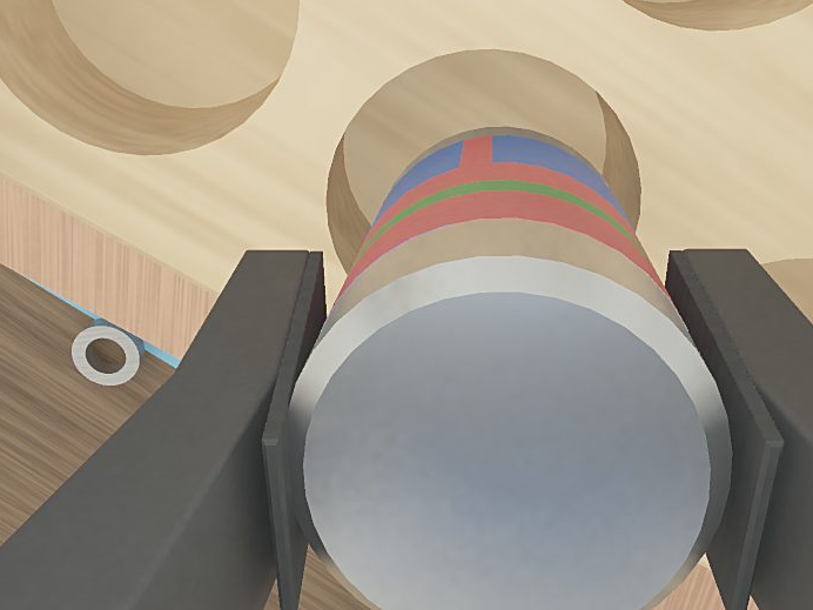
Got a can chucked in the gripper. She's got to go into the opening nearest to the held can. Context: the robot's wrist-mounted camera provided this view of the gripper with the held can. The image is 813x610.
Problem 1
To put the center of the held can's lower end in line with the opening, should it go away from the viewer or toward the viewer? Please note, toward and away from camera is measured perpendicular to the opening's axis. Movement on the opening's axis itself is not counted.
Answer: toward
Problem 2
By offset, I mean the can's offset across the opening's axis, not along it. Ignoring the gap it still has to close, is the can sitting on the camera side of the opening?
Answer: No
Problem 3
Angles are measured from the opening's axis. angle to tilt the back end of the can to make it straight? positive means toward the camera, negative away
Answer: -6°
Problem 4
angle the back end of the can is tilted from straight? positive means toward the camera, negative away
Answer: +6°
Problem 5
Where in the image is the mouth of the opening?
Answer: (482, 207)
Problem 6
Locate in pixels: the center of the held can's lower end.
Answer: (498, 246)
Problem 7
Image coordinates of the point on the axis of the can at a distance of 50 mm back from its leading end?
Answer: (501, 412)
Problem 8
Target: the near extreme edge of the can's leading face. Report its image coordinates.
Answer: (481, 140)
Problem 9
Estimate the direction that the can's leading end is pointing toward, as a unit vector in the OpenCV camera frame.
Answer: [0.09, -0.30, 0.95]
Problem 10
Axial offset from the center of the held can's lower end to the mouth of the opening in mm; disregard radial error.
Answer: 2 mm
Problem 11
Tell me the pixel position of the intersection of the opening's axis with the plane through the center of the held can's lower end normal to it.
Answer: (483, 212)
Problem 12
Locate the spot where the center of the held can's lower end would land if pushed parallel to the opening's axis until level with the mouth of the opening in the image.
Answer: (497, 241)
